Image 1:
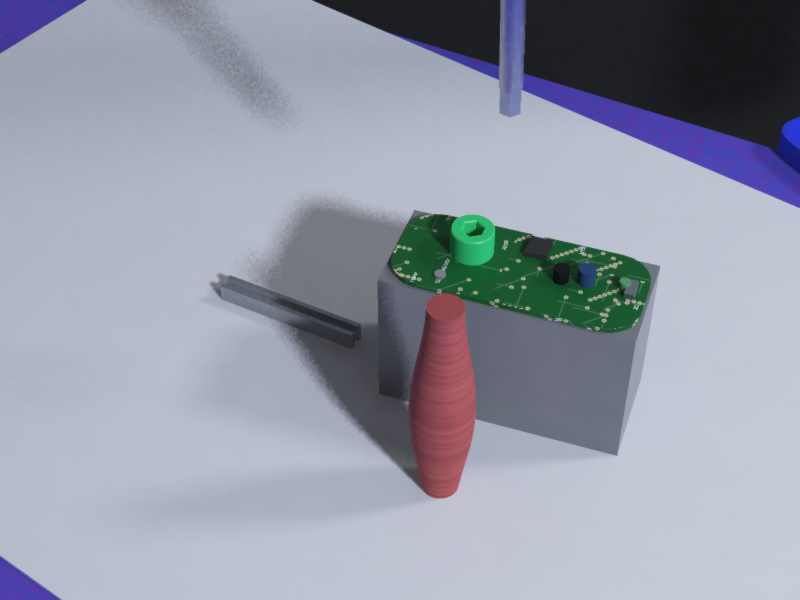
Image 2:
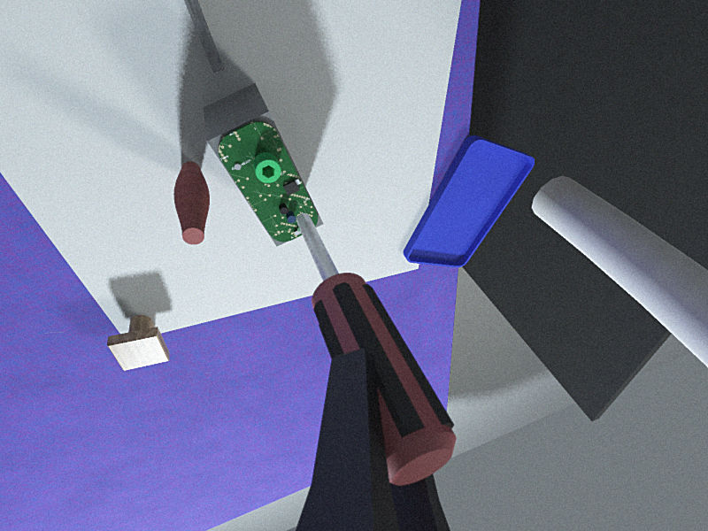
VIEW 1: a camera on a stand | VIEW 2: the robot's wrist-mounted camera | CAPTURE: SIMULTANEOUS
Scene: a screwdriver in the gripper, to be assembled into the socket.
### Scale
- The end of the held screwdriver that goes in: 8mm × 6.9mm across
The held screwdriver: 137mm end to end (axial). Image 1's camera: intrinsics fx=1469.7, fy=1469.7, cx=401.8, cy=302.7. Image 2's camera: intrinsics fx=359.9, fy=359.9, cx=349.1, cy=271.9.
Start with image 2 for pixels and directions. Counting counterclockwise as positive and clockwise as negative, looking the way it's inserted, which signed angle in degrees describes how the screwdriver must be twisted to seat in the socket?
-12°
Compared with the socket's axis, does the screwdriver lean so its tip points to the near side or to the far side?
far side
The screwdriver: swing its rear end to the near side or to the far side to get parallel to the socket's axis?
far side
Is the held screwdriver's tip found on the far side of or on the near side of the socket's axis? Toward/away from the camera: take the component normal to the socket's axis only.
far side
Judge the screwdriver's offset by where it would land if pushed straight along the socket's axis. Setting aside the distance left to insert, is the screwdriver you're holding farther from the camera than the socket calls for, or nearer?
Farther
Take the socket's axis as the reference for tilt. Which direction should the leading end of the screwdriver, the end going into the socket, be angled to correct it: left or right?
right
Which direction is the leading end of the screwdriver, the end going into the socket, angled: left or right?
left
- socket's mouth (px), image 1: (472, 228)
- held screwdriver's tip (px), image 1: (510, 111)
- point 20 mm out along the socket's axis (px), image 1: (475, 184)
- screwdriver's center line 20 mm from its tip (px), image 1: (511, 60)
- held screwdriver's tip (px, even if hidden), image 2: (302, 218)
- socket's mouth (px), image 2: (268, 171)
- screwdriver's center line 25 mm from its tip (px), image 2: (314, 243)
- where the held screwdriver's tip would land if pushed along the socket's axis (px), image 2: (285, 177)
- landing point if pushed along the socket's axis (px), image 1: (502, 220)
